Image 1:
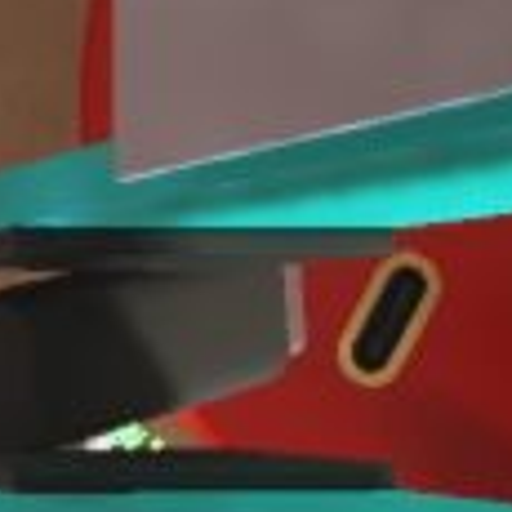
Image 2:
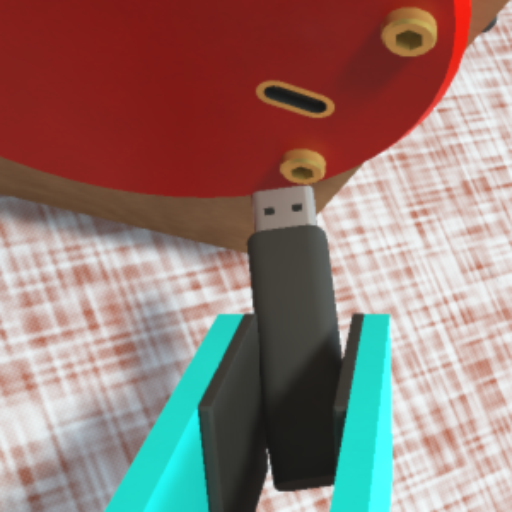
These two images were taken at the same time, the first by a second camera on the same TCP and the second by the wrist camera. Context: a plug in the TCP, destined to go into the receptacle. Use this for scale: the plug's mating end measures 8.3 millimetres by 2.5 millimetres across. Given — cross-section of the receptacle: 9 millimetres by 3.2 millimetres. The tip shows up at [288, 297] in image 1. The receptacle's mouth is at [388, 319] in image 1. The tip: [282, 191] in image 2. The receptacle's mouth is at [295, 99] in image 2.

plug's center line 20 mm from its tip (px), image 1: [149, 335]
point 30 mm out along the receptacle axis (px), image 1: [221, 314]
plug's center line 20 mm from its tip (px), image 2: [297, 331]
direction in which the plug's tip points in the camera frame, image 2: [-0.15, -0.94, 0.30]
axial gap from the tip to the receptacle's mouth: 12.9 mm
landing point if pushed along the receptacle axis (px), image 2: [287, 111]
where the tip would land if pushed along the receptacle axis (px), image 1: [355, 300]

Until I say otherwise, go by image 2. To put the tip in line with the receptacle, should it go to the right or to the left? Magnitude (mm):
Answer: 1.0 mm right

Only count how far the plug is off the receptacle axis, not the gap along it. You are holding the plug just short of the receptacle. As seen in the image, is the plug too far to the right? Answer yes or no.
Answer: No

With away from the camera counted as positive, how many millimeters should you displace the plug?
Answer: -2.8 mm

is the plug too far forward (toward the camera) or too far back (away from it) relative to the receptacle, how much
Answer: too far back, 2.8 mm

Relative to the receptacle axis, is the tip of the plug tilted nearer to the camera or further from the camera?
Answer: nearer

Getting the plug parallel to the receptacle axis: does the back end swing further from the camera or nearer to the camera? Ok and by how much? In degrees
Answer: 3 degrees nearer

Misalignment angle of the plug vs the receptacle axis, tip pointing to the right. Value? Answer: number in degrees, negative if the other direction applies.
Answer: -9

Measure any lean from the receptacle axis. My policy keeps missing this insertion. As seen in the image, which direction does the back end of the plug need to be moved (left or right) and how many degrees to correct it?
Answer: Left, 9 degrees

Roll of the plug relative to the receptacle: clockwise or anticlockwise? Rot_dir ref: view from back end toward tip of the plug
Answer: anticlockwise

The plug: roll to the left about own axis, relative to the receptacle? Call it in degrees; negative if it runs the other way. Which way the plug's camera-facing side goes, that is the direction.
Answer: 30

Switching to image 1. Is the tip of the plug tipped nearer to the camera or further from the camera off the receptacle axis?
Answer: nearer

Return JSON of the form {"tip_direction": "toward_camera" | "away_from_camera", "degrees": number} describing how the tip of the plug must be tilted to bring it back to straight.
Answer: {"tip_direction": "away_from_camera", "degrees": 4}
